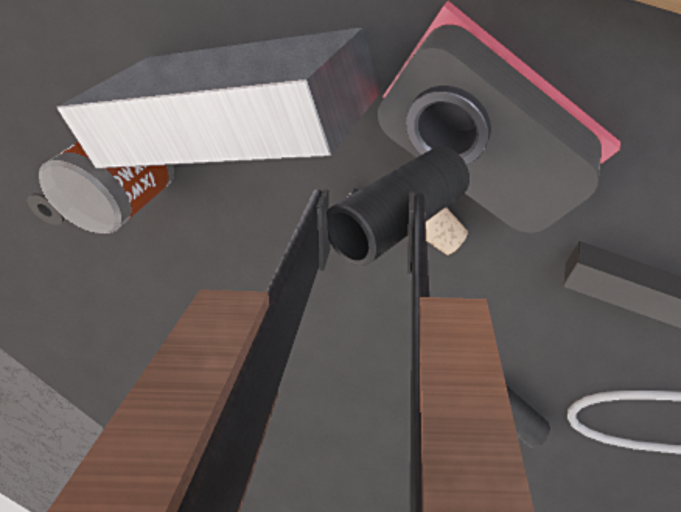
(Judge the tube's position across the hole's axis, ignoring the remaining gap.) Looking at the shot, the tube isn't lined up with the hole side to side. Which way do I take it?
Left
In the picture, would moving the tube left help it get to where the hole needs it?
Yes
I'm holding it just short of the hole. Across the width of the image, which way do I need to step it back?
To the left.
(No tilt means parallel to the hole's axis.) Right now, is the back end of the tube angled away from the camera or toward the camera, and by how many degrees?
Toward the camera, 4 degrees
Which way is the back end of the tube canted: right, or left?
It's canted left.
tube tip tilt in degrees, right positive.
20
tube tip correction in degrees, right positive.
-20
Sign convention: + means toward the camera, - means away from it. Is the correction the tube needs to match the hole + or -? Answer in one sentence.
The correction is +.
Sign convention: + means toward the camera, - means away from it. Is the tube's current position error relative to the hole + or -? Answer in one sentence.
The error is -.
